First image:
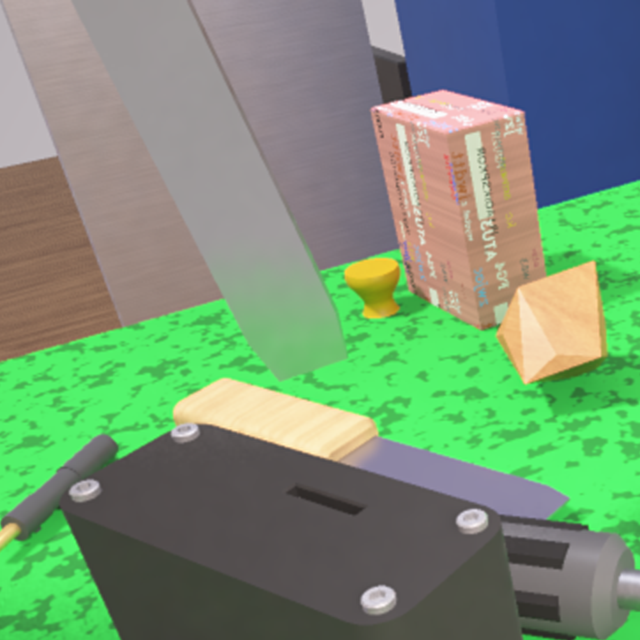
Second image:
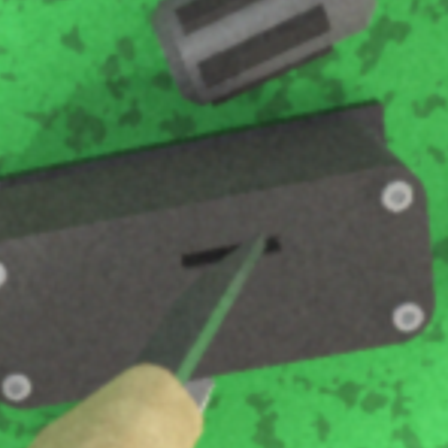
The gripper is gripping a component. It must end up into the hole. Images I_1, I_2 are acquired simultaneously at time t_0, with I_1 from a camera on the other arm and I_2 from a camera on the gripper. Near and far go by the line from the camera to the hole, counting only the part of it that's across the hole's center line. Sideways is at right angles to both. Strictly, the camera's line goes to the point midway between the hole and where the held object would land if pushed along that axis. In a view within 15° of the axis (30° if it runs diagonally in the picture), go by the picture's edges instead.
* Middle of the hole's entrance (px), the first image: (323, 498)
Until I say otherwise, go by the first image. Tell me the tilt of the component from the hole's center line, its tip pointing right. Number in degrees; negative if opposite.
10.4
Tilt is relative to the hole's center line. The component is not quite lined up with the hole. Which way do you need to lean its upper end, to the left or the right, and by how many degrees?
To the right, 10.4°
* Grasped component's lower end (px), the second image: (231, 255)
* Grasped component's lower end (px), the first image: (314, 369)
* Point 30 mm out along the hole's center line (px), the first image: (279, 347)
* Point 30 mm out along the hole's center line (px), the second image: (248, 304)
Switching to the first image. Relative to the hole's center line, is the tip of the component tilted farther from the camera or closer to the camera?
Closer
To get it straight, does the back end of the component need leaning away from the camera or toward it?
Toward the camera
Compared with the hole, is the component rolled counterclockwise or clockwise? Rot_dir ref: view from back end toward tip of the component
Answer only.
Counterclockwise
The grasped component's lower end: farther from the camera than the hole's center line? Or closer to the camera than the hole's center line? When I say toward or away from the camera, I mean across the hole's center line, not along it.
Farther
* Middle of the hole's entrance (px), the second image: (229, 253)
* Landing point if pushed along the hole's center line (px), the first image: (344, 479)
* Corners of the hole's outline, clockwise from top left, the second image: (180, 256), (277, 237), (279, 251), (182, 269)
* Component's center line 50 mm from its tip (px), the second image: (156, 373)
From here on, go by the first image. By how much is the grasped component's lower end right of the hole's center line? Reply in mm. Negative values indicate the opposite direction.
4.4
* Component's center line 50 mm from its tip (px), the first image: (169, 78)
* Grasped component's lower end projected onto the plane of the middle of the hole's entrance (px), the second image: (218, 221)
